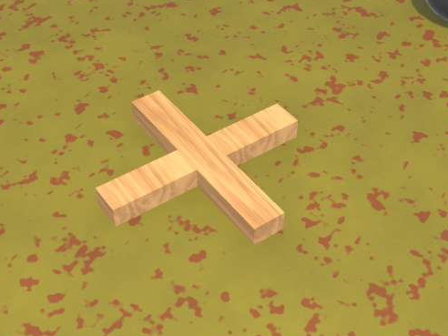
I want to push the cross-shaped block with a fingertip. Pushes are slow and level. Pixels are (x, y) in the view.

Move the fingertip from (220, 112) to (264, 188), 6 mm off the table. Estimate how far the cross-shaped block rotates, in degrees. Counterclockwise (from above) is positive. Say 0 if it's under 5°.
-48
